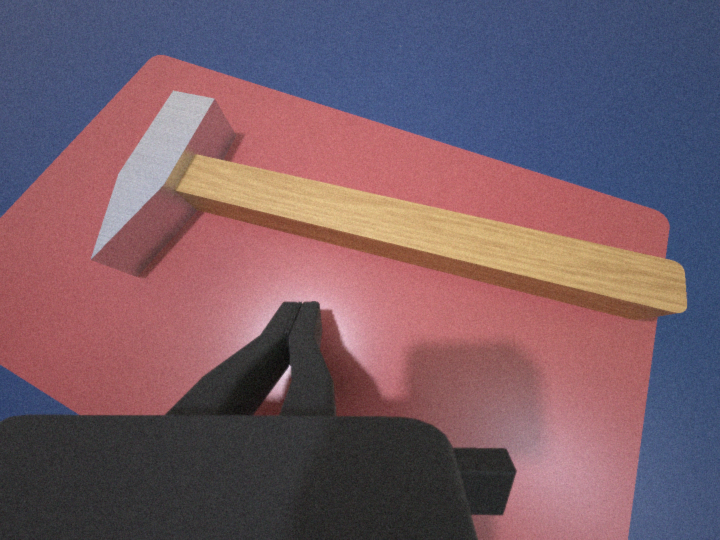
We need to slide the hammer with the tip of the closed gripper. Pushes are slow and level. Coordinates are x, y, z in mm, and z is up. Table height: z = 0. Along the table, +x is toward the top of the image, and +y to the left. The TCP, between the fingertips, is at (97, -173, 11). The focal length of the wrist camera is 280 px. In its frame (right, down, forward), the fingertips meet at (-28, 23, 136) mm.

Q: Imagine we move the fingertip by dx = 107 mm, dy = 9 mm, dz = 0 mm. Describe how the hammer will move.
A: It slides, and turns counterclockwise by about 45° (seen from above).
